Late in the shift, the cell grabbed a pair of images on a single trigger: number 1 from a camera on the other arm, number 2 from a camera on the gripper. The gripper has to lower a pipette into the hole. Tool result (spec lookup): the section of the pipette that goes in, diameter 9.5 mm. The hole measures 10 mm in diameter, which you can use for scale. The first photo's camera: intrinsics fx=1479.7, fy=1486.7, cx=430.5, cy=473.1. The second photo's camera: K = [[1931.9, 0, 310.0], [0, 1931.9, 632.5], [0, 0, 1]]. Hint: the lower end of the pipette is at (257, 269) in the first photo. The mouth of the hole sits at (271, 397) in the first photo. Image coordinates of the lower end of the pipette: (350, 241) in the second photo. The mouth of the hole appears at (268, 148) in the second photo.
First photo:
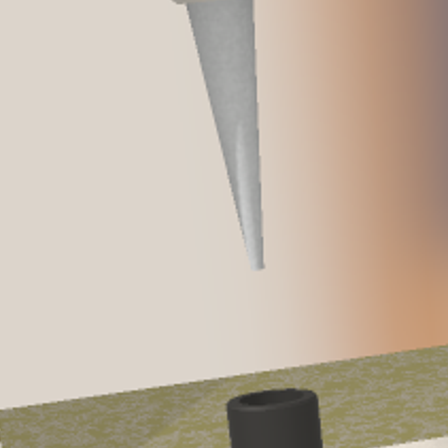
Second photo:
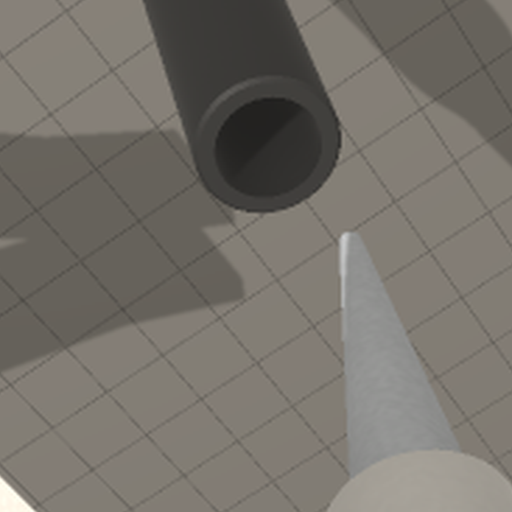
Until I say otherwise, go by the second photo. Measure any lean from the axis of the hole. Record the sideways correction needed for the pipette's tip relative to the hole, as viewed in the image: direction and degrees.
Left, 4.6°

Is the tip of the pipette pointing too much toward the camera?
No

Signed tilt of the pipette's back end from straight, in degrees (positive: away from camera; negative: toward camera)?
-2.3°
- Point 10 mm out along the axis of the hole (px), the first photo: (264, 331)
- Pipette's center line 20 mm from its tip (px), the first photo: (238, 132)
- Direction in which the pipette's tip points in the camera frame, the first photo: [0.10, 0.94, 0.33]
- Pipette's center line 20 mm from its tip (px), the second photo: (383, 375)
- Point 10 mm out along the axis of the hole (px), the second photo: (289, 203)
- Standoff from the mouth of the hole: 18.7 mm
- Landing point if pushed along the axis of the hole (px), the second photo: (306, 135)
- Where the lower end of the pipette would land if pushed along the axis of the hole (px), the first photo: (271, 393)
